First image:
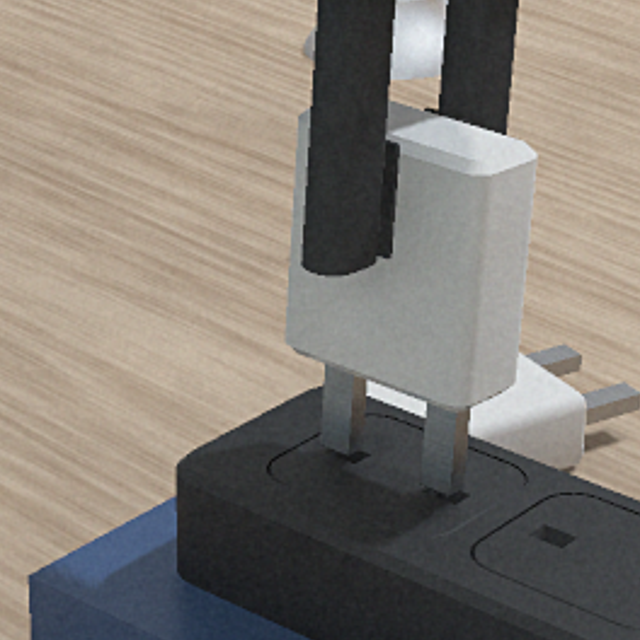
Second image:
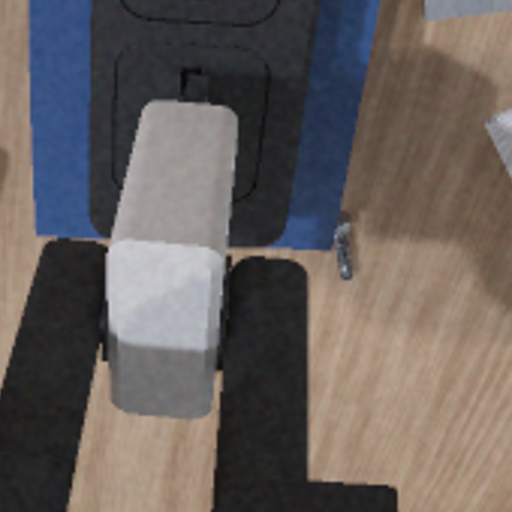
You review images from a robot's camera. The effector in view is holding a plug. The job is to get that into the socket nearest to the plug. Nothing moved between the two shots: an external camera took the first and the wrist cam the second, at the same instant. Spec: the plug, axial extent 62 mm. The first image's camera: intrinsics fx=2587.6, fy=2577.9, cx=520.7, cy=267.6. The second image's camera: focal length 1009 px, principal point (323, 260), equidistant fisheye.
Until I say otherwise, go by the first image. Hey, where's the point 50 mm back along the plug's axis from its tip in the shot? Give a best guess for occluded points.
(412, 196)
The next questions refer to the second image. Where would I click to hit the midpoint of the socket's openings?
(188, 127)
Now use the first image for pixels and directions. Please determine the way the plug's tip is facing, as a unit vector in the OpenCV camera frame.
[-0.09, 0.93, 0.36]
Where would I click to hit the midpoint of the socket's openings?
(397, 473)
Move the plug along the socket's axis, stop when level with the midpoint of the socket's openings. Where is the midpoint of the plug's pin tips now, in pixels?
(390, 475)
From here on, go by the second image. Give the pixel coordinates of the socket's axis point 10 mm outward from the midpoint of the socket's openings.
(187, 154)
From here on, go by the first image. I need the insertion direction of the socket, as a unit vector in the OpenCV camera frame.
[-0.04, 0.91, 0.41]
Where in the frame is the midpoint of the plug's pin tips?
(390, 468)
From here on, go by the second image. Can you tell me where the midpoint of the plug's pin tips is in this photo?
(195, 132)
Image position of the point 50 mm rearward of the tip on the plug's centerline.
(169, 293)
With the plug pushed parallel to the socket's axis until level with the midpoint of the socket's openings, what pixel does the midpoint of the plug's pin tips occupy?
(195, 128)
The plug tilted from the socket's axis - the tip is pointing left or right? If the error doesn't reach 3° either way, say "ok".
right
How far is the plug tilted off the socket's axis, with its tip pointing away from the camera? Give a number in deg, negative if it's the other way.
0
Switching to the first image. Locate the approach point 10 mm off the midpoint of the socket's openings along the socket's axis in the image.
(398, 422)
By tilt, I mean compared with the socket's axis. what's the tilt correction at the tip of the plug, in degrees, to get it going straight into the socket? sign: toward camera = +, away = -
-3°
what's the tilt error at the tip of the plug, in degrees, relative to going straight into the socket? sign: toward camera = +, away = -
+3°
